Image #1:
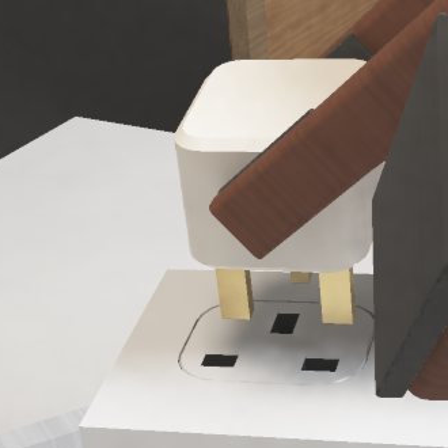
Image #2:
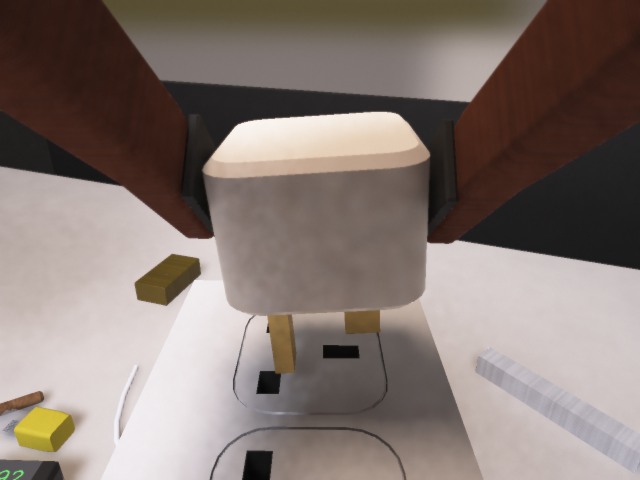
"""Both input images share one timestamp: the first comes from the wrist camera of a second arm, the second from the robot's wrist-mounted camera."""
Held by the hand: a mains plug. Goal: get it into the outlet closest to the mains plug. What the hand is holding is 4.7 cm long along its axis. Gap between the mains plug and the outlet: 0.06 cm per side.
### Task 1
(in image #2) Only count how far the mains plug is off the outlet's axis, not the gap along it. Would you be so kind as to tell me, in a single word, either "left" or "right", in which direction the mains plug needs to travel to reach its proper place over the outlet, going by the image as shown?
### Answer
left
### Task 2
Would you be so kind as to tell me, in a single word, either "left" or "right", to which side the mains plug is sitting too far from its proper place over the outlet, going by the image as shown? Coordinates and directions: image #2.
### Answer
right
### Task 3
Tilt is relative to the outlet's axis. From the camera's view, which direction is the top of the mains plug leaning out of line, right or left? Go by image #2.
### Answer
Left
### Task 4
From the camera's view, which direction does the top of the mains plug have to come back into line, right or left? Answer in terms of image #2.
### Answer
Right
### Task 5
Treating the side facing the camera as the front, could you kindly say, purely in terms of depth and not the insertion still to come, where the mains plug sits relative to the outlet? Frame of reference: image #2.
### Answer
In front of it
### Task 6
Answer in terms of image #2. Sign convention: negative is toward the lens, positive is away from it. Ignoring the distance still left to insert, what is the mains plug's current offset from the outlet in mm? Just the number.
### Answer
-3.9
